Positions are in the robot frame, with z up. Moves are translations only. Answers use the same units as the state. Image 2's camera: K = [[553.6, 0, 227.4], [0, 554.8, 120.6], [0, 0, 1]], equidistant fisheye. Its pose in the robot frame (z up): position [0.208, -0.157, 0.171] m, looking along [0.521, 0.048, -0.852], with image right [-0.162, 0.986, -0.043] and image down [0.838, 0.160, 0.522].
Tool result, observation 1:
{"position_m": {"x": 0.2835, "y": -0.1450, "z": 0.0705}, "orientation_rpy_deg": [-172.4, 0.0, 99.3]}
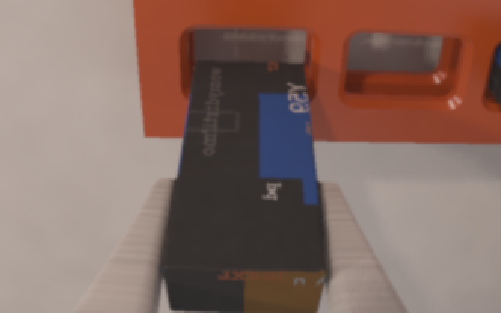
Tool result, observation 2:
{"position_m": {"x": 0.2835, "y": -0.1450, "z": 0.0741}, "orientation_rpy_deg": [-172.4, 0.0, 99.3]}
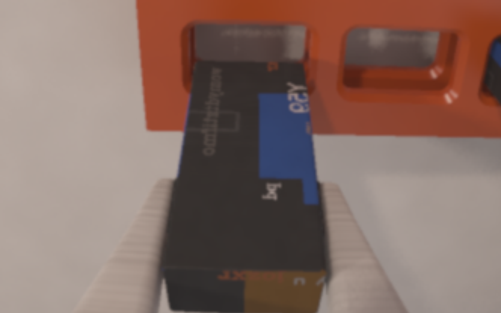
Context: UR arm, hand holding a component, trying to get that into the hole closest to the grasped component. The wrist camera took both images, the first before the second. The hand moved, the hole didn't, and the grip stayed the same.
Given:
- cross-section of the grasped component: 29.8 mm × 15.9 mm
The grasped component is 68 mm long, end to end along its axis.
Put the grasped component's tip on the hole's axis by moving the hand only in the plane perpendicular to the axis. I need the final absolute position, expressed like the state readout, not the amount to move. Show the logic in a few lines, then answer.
Now at {"x": 0.2835, "y": -0.1450, "z": 0.0741}
Move by {"x": -0.0049, "y": -0.0008, "z": 0.0000}
x: 0.2835 - 0.0049 = 0.2786
y: -0.1450 - 0.0008 = -0.1458
z: 0.0741 + 0.0000 = 0.0741
So: {"x": 0.2786, "y": -0.1458, "z": 0.0741}
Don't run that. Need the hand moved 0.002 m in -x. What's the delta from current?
{"x": -0.0020, "y": 0.0000, "z": 0.0000}
